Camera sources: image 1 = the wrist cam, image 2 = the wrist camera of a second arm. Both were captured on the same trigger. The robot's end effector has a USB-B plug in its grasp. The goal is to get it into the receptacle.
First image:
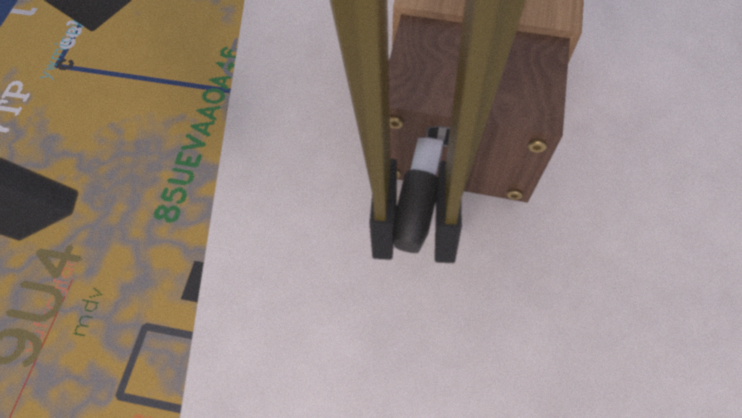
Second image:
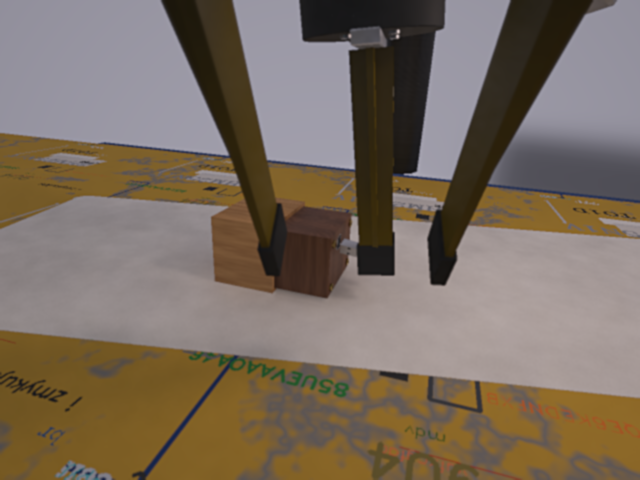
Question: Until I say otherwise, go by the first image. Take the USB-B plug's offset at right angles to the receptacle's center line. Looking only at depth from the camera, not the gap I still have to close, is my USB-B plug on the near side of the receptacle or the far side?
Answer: It's on the far side.

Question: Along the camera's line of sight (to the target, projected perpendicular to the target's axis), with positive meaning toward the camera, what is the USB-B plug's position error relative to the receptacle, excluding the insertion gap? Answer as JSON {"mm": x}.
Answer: {"mm": -1.2}

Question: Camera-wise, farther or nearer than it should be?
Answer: Farther

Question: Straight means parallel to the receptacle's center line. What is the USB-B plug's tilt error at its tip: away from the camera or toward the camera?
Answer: The tip is off by 6° toward the camera.

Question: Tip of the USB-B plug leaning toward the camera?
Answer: Yes

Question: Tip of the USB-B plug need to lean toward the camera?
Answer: No

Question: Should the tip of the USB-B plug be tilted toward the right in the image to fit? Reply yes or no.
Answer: no

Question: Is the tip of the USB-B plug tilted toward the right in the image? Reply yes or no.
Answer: yes

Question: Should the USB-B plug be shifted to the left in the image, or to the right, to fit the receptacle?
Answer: It should be shifted to the right.

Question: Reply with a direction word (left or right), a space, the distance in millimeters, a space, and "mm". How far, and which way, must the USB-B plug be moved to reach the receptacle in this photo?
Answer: right 2.7 mm
